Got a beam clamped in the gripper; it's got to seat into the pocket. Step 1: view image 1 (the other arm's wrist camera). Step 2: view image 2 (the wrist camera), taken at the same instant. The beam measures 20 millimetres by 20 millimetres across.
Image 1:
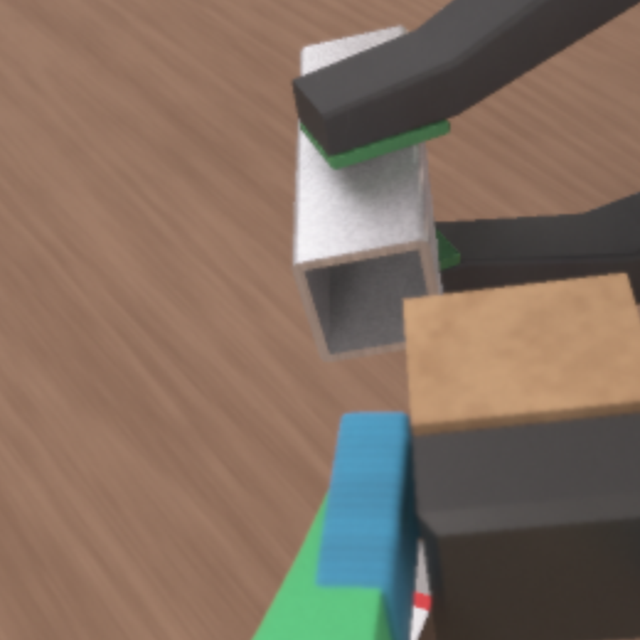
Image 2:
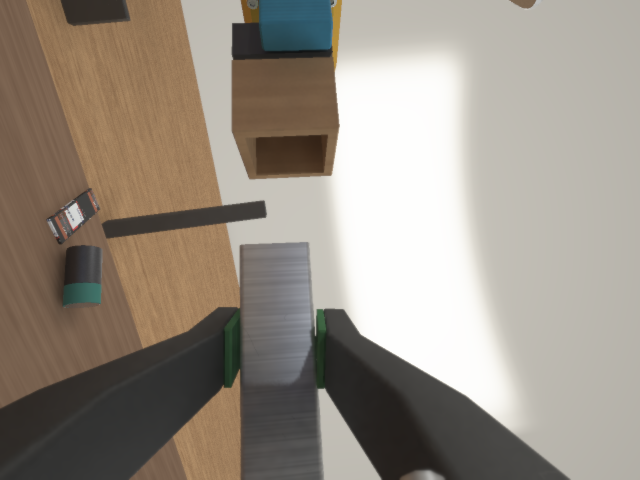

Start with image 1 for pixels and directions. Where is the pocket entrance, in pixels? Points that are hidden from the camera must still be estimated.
[514, 364]
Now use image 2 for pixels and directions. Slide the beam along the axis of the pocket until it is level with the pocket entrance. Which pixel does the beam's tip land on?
[273, 186]
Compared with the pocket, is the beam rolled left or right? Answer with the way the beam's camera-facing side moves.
right
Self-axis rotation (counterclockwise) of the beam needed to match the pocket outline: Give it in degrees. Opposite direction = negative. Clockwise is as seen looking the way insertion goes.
4
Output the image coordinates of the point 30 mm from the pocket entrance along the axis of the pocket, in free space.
[293, 262]
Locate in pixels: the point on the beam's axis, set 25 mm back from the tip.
[278, 334]
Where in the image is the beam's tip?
[275, 251]
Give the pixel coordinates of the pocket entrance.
[288, 157]
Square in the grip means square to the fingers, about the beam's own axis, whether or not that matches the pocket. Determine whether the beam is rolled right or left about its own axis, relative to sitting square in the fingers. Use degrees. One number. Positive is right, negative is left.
4
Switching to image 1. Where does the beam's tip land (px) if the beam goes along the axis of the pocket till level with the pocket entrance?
[376, 411]
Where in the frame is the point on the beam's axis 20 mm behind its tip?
[368, 223]
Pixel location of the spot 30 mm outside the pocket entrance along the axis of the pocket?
[491, 223]
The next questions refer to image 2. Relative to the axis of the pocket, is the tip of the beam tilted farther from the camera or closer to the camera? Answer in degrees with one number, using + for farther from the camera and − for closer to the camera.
0
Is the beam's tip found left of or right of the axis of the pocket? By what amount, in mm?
5 mm left
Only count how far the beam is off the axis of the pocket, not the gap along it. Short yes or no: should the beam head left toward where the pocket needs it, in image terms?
No
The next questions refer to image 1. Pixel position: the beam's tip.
[371, 304]
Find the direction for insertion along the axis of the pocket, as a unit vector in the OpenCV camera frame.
[0.00, 0.76, -0.65]
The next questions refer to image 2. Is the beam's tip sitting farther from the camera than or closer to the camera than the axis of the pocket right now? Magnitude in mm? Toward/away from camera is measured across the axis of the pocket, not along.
19 mm farther
